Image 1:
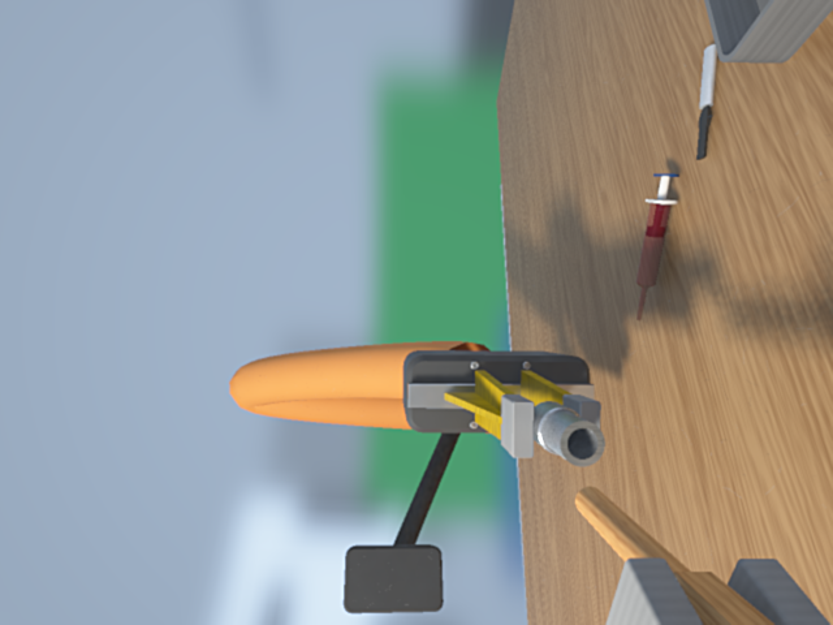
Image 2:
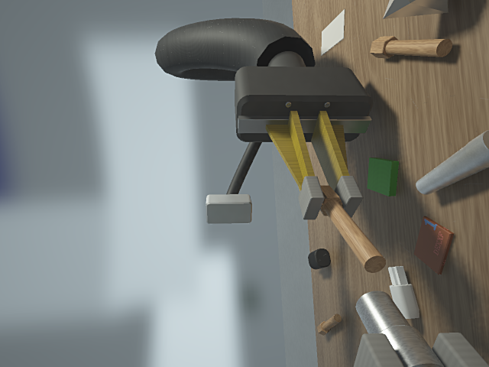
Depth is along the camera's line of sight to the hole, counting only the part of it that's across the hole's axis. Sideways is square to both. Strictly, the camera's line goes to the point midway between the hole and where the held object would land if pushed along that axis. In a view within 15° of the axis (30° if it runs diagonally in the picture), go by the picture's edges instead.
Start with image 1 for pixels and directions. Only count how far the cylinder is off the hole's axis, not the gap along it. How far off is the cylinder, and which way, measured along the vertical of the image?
18.8 mm toward the bottom
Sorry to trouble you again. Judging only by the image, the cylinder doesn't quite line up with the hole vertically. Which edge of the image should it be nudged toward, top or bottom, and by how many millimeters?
Top, 18.8 mm
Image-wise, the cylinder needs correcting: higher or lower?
Higher
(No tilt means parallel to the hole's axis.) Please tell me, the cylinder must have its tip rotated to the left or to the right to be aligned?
To the left.
